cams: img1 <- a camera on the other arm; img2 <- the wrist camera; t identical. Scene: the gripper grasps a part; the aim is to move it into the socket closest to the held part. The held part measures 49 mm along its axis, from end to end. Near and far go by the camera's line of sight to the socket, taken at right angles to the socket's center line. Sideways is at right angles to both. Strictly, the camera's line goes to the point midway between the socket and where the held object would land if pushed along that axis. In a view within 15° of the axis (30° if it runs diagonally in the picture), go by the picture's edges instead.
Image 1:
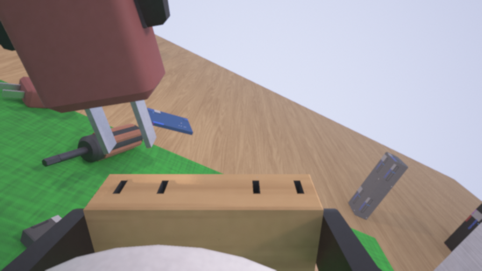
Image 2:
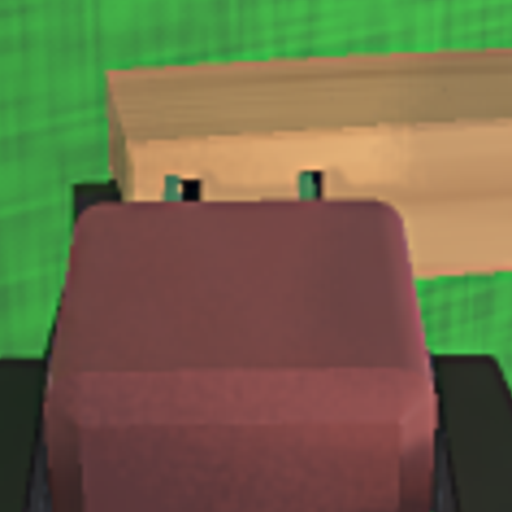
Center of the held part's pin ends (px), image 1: (131, 146)
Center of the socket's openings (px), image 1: (141, 186)
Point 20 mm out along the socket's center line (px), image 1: (131, 125)
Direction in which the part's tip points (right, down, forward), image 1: [0.16, 0.87, 0.47]
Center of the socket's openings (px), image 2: (252, 205)
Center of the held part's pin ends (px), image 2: (239, 202)
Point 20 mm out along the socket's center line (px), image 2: (288, 287)
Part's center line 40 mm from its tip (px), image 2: (240, 429)
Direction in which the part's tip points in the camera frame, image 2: [-0.01, -0.55, 0.84]
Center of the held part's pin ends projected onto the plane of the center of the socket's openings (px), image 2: (222, 161)
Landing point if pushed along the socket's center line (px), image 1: (136, 177)
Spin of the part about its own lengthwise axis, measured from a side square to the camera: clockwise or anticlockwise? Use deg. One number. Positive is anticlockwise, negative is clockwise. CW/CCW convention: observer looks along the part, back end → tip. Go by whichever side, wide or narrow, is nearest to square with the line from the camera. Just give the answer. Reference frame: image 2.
0
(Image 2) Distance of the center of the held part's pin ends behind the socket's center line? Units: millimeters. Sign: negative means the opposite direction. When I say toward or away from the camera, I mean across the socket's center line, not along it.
-6
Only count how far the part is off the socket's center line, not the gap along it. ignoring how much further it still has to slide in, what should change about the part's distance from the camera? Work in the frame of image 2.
make it farther
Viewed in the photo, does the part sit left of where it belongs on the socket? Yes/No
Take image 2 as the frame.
Yes
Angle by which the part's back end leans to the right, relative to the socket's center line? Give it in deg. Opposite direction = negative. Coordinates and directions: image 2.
-10
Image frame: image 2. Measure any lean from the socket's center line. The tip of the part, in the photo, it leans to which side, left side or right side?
right
